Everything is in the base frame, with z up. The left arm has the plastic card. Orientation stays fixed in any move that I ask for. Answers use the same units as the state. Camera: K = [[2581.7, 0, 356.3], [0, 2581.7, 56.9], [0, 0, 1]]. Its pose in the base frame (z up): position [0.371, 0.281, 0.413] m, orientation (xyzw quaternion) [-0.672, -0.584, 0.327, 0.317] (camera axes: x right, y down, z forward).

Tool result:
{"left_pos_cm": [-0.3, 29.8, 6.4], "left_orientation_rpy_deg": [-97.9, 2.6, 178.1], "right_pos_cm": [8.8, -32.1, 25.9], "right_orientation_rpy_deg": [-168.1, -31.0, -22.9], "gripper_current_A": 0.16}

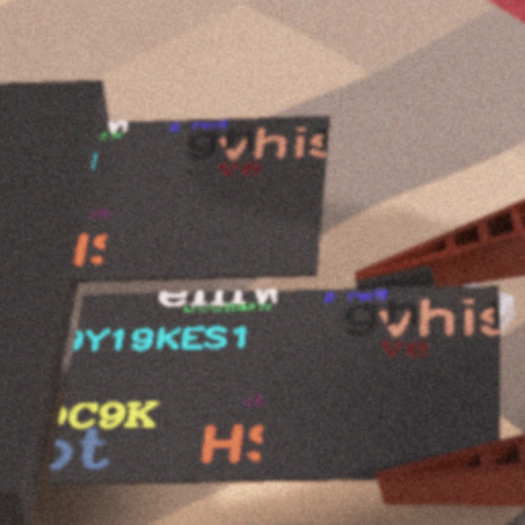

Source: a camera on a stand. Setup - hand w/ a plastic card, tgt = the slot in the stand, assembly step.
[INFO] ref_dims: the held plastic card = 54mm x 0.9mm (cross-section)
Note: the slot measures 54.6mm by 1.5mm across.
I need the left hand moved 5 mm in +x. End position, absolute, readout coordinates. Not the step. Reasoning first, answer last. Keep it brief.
Now at [-0.3, 29.8, 6.4]
Move by [0.5, 0.0, 0.0]
x: -0.3 + 0.5 = 0.2
y: 29.8 + 0.0 = 29.8
z: 6.4 + 0.0 = 6.4
Answer: [0.2, 29.8, 6.4]
